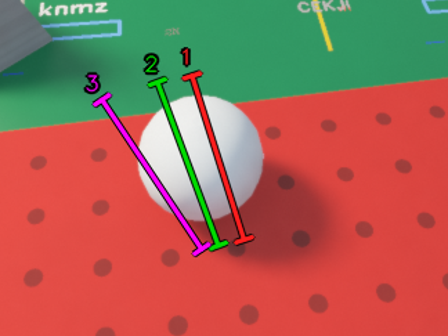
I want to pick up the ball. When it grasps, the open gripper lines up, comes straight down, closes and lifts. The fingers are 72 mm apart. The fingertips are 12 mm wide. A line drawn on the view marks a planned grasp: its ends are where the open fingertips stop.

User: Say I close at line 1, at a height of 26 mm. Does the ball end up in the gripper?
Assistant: Yes
